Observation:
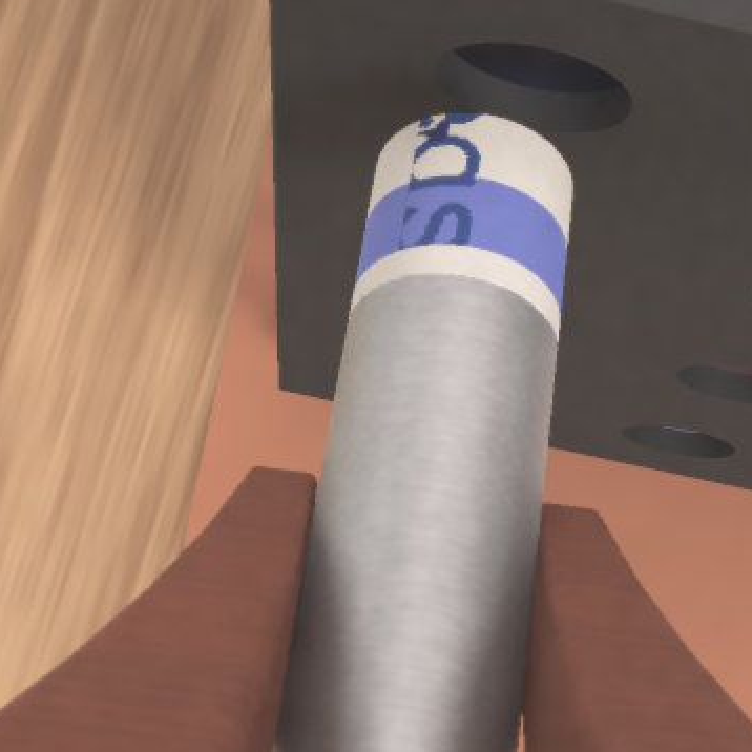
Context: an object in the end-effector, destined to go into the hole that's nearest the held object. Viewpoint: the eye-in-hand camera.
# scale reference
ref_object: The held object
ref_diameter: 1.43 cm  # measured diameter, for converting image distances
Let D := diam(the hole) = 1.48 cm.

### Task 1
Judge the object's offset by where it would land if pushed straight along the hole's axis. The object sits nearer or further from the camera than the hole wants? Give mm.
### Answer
Further, 0.9 mm.

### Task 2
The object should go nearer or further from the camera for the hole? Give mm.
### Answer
Nearer, 0.9 mm.

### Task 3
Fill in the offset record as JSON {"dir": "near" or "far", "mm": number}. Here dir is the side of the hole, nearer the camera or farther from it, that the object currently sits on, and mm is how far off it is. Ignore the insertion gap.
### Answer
{"dir": "far", "mm": 0.9}

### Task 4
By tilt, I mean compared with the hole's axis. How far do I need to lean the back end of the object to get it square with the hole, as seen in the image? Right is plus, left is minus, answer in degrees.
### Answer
-3°

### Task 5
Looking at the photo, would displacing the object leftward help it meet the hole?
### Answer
No

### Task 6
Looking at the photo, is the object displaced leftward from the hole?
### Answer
Yes

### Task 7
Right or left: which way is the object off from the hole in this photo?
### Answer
It's off to the left.

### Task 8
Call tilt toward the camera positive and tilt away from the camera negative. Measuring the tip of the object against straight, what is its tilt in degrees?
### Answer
-22°

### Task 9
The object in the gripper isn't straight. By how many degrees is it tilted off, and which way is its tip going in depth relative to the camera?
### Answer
22°, tip away from the camera
